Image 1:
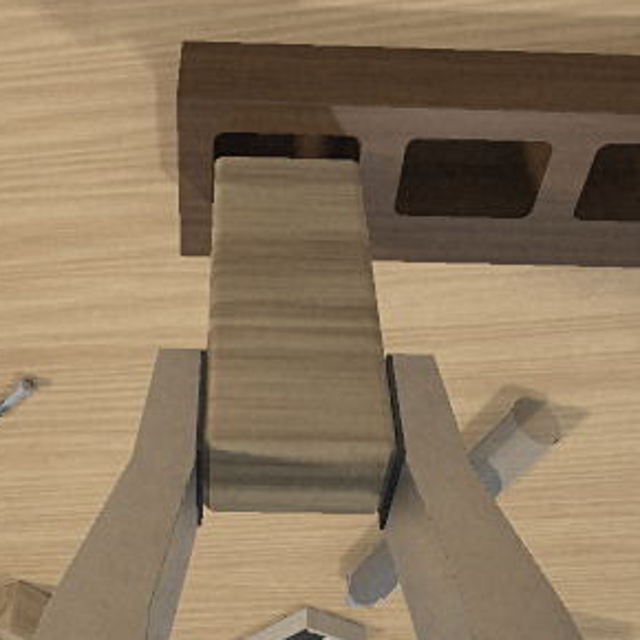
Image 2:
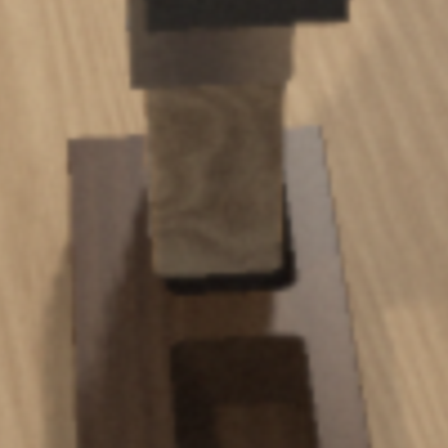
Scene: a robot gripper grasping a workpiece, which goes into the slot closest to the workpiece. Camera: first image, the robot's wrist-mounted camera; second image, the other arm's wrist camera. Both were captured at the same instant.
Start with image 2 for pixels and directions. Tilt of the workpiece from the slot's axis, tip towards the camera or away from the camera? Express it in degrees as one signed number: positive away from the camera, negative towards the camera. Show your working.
If it were straight, the workpiece would be seen about 43° from end-on
It's seen about 43° from end-on
Its back end leans 43 - 43 = 0°
Final answer: 0
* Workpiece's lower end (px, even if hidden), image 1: [284, 192]
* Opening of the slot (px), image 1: [285, 174]
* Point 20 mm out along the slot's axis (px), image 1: [288, 257]
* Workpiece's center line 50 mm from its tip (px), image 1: [294, 445]
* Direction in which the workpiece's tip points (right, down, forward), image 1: [0.00, -0.69, 0.73]
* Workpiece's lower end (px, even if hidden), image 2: [211, 212]
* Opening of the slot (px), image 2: [225, 224]
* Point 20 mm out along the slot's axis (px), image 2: [225, 119]
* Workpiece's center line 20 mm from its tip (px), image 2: [210, 105]
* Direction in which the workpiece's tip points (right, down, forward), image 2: [0.00, 0.77, 0.64]
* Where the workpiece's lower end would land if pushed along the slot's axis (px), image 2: [211, 224]
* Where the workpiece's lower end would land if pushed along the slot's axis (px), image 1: [284, 182]
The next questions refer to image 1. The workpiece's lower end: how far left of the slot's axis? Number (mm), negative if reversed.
0.2
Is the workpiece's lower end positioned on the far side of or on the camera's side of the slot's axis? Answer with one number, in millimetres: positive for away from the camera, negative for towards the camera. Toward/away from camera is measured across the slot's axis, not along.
1.9
